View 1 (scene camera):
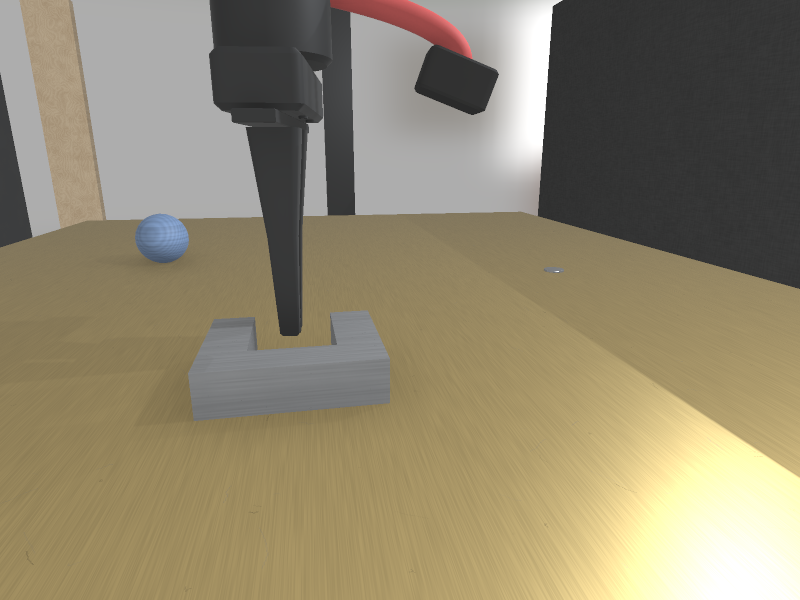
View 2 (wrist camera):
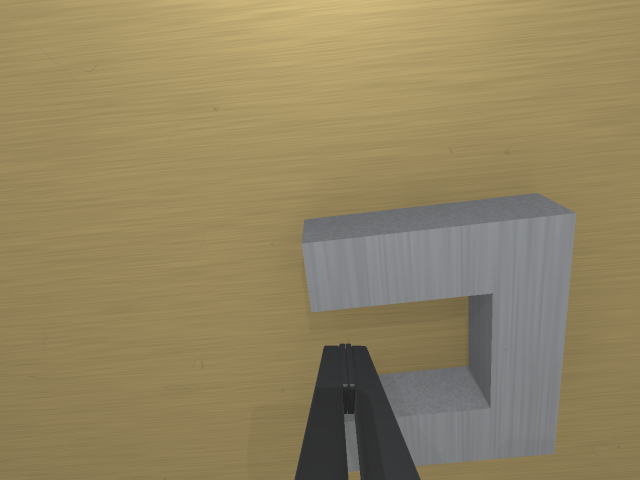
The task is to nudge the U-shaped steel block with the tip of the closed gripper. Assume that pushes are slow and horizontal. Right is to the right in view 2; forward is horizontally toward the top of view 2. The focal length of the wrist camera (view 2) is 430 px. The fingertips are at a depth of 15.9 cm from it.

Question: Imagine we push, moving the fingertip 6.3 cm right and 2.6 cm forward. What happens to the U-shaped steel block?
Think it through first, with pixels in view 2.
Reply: The push goes from (344, 356) to (526, 292).
In view 2, it goes mostly right.
The center of mass is at (449, 337). Projected to the push's height, it's at (452, 342).
The push's line passes above the center of mass.
Pushing right, above the center of mass, turns it clockwise.
Answer: It slides, and turns clockwise by about 10° (seen from above).

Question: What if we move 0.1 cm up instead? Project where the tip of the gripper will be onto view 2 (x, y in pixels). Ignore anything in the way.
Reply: (345, 358)
